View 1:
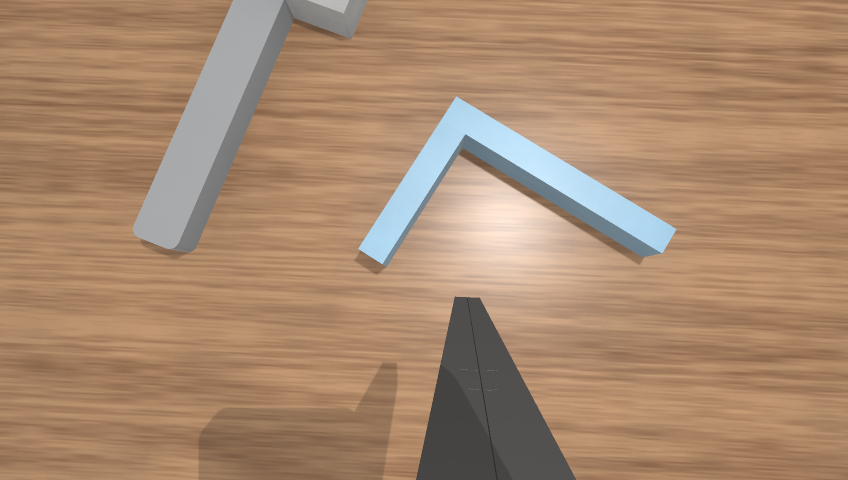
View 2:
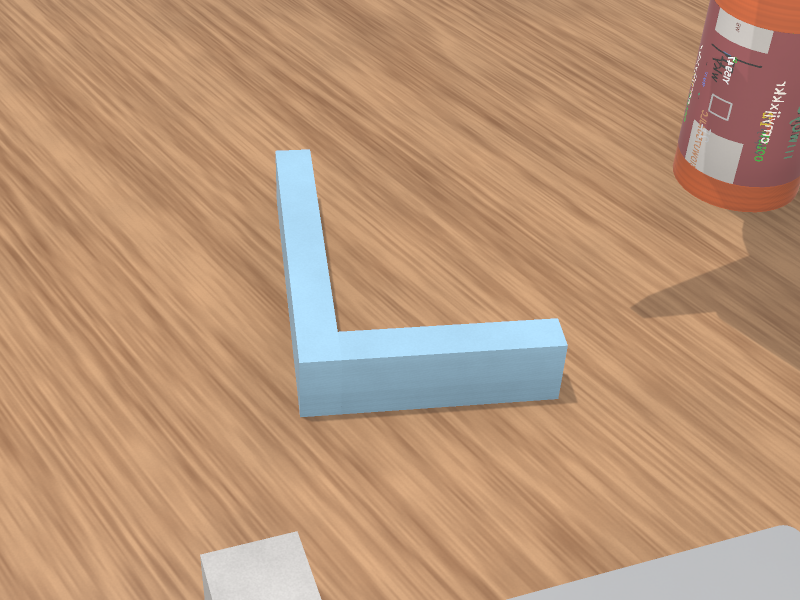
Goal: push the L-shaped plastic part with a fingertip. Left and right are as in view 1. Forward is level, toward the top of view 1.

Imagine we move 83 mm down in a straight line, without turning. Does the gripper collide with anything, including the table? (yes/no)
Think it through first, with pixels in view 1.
Path of the gripper's tip: (465, 315) to (454, 309)
Height above the table: 174 mm to 91 mm
Nothing is in the way.
Answer: no
